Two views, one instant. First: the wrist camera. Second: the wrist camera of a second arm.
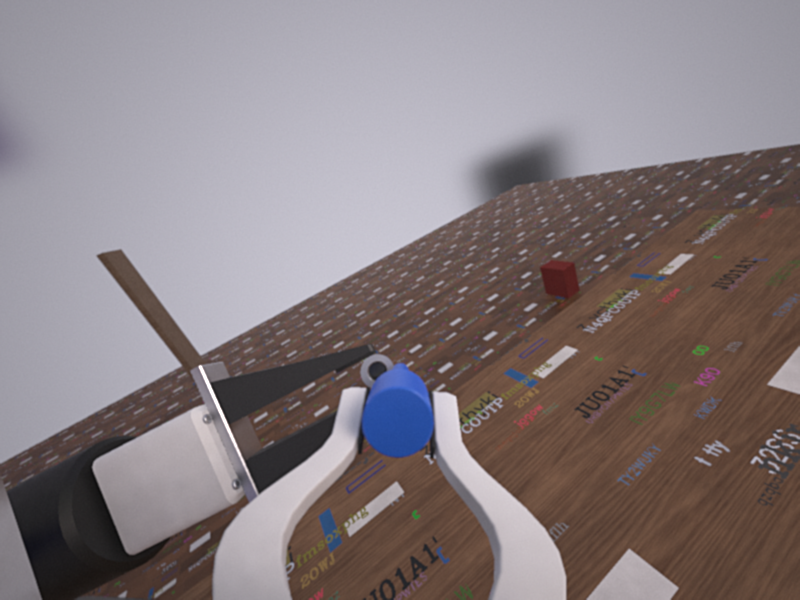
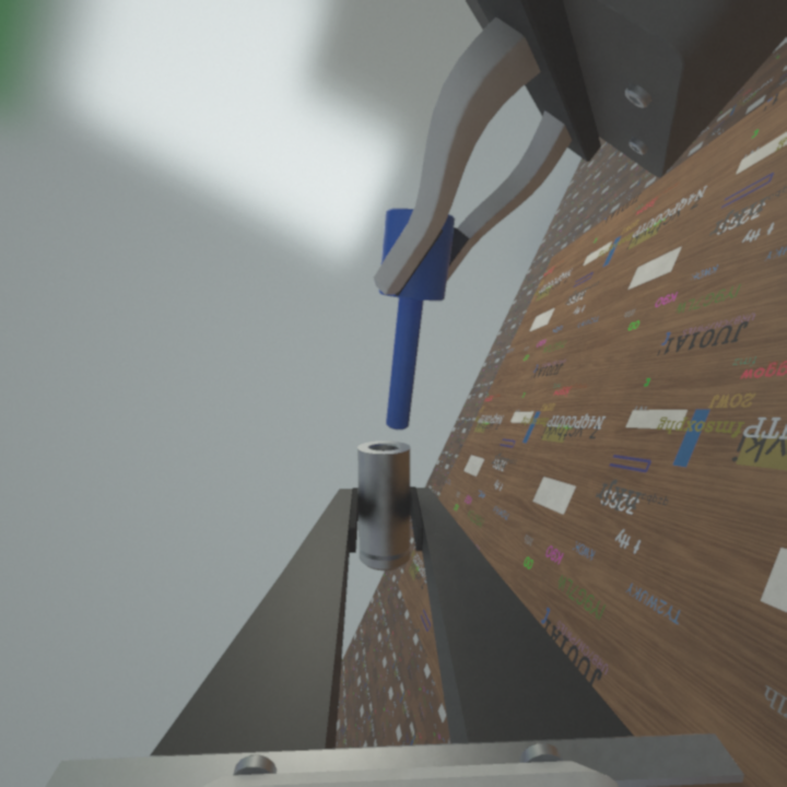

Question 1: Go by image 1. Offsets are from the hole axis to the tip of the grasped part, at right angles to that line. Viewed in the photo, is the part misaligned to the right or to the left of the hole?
Right
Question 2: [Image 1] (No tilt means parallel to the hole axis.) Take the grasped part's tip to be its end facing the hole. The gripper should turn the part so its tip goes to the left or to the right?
So the tip goes to the left.
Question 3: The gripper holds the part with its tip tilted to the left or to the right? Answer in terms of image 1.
The tip is tilted to the right.
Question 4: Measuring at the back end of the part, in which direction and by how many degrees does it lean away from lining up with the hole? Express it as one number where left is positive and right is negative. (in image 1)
+5°
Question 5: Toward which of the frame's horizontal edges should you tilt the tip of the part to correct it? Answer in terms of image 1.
Toward the bottom edge
